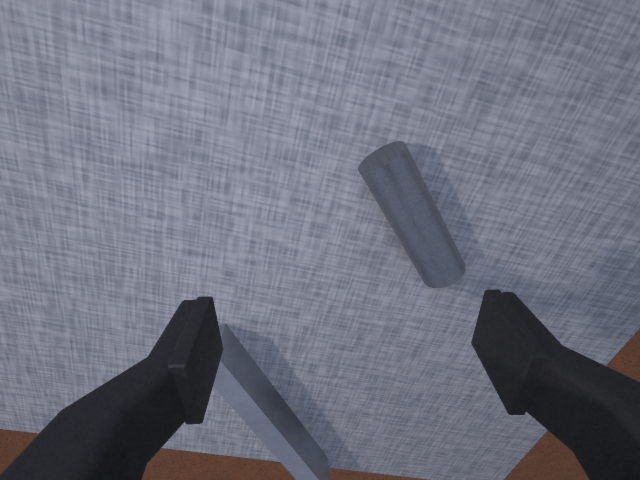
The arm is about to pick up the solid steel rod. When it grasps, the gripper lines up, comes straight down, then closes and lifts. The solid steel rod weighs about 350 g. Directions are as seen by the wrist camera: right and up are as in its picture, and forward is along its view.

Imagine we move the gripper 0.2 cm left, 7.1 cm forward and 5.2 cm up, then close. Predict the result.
A finger hits the solid steel rod on the way in.

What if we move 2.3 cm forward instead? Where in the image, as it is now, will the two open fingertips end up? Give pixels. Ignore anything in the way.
[235, 310] and [451, 304]

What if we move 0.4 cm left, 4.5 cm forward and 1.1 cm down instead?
[237, 324] and [423, 319]

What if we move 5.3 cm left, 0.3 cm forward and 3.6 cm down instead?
[61, 430] and [314, 423]

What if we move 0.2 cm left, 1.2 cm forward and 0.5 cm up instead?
[223, 300] and [456, 294]

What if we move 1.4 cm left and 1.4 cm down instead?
[176, 365] and [434, 358]

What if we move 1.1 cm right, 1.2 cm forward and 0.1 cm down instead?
[259, 317] and [493, 311]

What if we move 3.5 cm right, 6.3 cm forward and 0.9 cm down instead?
[323, 312] and [491, 308]

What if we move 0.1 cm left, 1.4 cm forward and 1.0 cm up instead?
[227, 288] and [457, 282]
